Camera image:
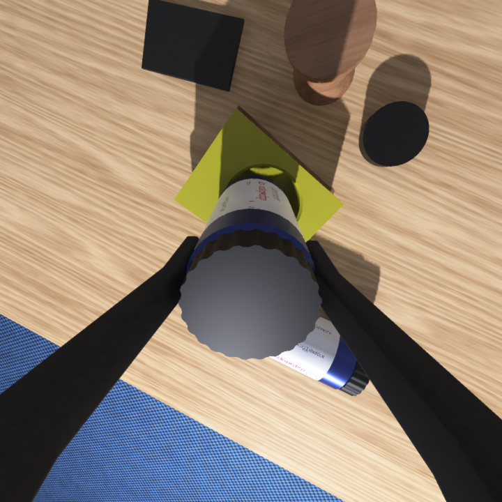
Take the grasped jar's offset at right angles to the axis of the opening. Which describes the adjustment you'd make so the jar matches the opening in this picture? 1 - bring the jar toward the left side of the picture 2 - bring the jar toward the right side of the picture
2
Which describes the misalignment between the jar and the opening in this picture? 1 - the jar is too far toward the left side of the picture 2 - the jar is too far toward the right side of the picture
1
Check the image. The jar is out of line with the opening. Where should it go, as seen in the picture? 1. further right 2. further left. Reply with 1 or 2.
1
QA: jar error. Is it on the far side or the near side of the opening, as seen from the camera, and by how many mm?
Far side, 3 mm
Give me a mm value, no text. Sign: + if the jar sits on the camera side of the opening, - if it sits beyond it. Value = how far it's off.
-3
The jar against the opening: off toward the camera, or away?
away
